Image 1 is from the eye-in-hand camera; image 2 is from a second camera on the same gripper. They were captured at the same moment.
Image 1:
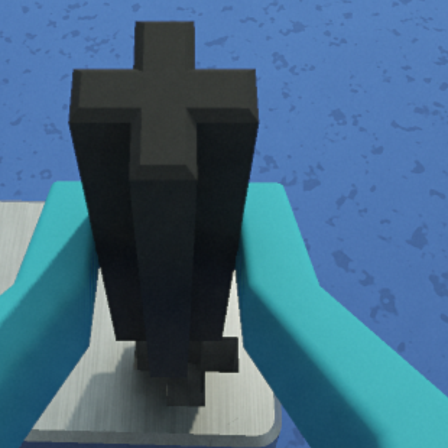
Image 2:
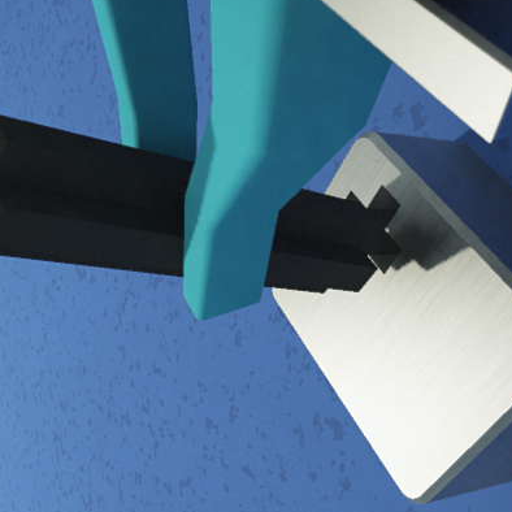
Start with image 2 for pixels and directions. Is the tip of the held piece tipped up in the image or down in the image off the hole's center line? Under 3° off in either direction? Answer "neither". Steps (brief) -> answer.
Tip at [345, 249]
50 mm back along its center line: [171, 218]
If it were straight, that would be at [154, 249]
The difference has a component of 30.4 px up in the image
At about 5.31 px/mm, that's 30.4 / 5.31 = 5.7 mm
Its back end leans asin(5.7 / 50) = 7° that way, so its tip points down in the image
Final answer: Down

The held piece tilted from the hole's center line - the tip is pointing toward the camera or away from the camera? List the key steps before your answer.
If it were straight, the held piece would be seen about 46° from end-on
It's seen about 40° from end-on
Its back end leans 46 - 40 = 6° toward the camera, so its tip points away from the camera
Final answer: Away

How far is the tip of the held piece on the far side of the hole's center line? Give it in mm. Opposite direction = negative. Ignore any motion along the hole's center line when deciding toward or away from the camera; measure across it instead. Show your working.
Image 2: tip at [345, 249], hole at [367, 231]
Image 1: tip at [169, 324], hole at [186, 353]
Let g be the gap along the axis, d the offset away from image 2's camera, and s the offset downward in image 2
s ≈ 4.3 mm
In image 2 it looks 4.5 mm out along the axis: 0.7 g + 0.71 d - 0.01 s = 4.5
In image 1 it looks -3.9 mm across the axis (right is positive): 0.73 d - 0.68 s = -3.9
Solving: g = 7.8 mm, d = -1.3 mm
Final answer: -1.3

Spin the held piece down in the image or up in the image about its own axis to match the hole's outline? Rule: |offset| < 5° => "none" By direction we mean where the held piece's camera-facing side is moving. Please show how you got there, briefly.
Across its tip, its midline runs from [322, 280] to [370, 217]
Matched to the hole, that would run from [321, 279] to [371, 218]
So it's rolled about 1° up in the image
Final answer: none
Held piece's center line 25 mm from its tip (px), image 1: [168, 282]
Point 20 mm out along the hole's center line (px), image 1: [189, 308]
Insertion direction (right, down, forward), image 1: [-0.01, 0.69, 0.72]
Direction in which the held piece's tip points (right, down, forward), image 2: [0.79, 0.08, 0.61]
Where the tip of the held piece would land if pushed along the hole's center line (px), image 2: [370, 250]
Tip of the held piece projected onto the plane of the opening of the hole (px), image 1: [168, 341]

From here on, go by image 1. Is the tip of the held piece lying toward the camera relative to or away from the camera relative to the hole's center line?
Away

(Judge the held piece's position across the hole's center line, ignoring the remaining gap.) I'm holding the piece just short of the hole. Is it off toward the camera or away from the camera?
It's off away from the camera.
